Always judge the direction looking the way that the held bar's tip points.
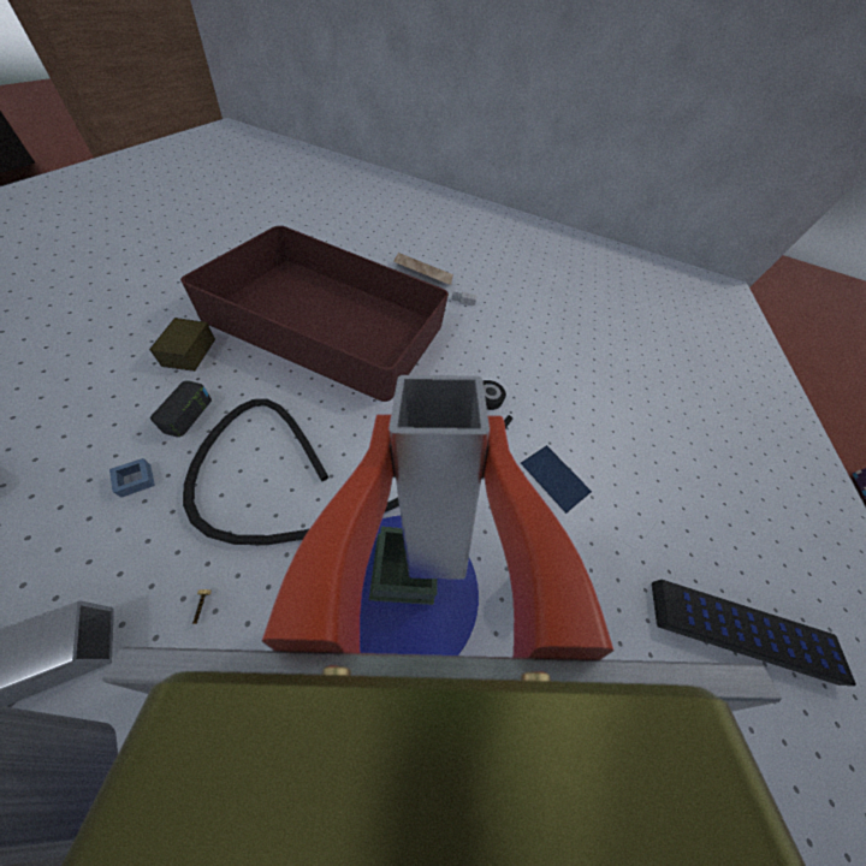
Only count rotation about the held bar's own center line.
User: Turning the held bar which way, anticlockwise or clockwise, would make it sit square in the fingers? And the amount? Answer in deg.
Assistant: 0.0 degrees

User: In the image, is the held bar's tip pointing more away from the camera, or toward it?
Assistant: away
